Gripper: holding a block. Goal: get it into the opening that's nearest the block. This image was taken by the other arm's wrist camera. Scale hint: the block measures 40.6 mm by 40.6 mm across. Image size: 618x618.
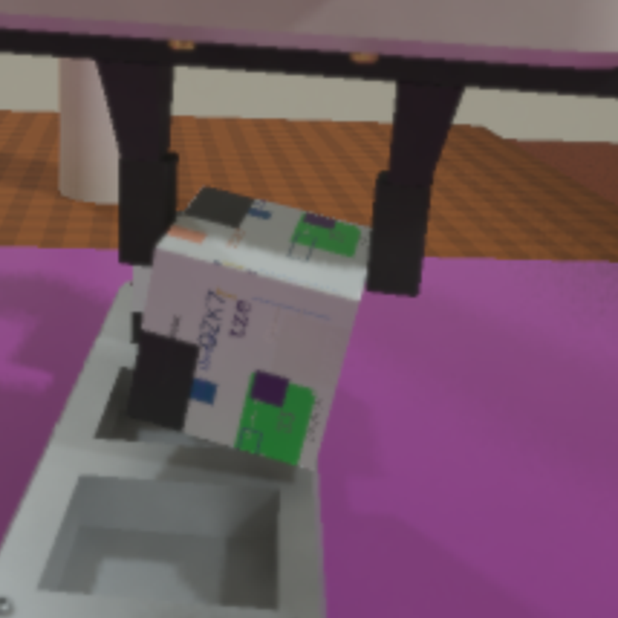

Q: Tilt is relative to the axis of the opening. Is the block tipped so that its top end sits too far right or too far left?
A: right
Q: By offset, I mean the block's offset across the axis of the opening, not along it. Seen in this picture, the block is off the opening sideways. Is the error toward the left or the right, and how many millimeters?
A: Toward the right, 10 mm
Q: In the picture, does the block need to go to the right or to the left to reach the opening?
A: It needs to go to the left.
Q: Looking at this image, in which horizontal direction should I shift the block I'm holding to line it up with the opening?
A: To the left.
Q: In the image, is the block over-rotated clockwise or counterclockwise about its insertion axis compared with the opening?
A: clockwise
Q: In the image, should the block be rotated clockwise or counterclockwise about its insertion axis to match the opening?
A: counterclockwise
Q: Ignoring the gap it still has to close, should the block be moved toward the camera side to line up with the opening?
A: No
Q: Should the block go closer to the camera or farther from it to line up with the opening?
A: Farther
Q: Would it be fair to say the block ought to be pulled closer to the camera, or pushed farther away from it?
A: pushed
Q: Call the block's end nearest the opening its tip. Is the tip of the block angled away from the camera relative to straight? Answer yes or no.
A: yes
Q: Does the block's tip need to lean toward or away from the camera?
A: It needs to lean toward the camera.
